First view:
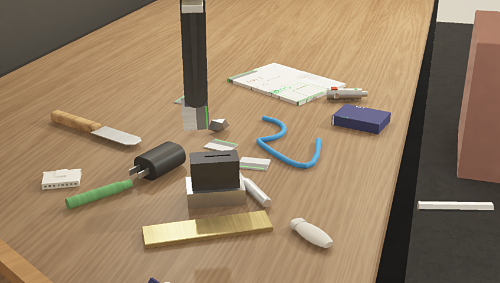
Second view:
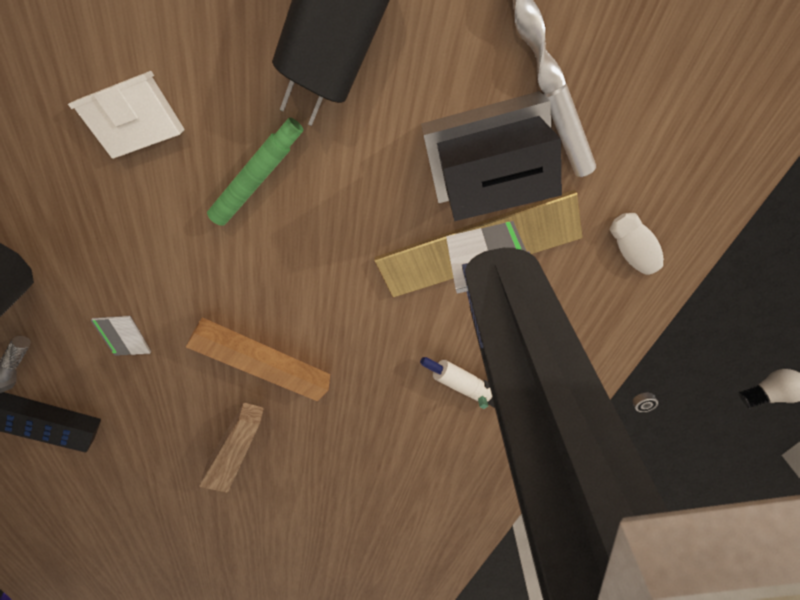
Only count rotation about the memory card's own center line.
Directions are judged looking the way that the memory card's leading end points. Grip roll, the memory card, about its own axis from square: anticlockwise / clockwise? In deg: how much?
Anticlockwise, 4 degrees
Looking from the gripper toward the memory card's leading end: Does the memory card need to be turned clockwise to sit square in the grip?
Yes
